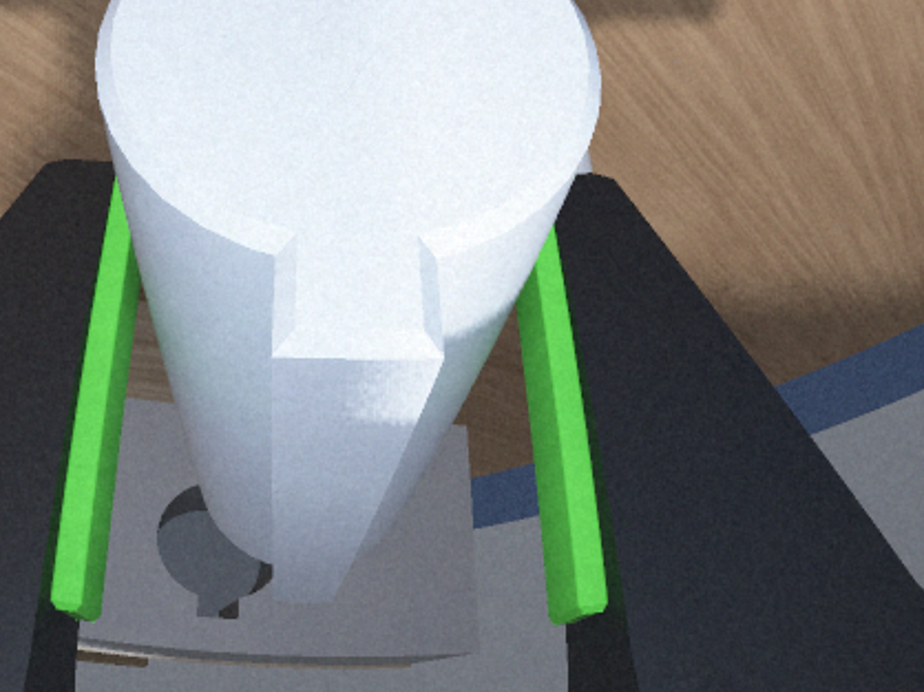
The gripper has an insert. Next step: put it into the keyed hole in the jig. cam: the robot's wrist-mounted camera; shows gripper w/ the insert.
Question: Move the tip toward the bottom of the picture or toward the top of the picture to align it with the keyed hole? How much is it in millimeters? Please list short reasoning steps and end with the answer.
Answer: Tip at (304,473), keyed hole at (221,540)
Gap along the axis ≈ 91.0 mm
Pushed straight in, it lands at (218,566)
Its miss has a component of 26.6 px toward the bottom of the picture
Scale that way ≈ 4.25 px/mm
Offset = 26.6 / 4.25 = 6.3 mm
So: 6.3 mm up
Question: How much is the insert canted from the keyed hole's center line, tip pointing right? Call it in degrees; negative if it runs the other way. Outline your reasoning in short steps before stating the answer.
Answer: Tip at (304,473)
50 mm back along its center line: (323,306)
If it were straight, that would be at (434,320)
The difference has a component of 107.5 px left
At about 12.4 px/mm, that's 107.5 / 12.4 = 8.7 mm
Its rear end leans asin(8.7 / 50) = 10° that way, so its tip points right
So: +10
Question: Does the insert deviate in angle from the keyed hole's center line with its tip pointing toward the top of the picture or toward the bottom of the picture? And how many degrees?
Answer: 1° down
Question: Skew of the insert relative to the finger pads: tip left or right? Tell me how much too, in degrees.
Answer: 0°
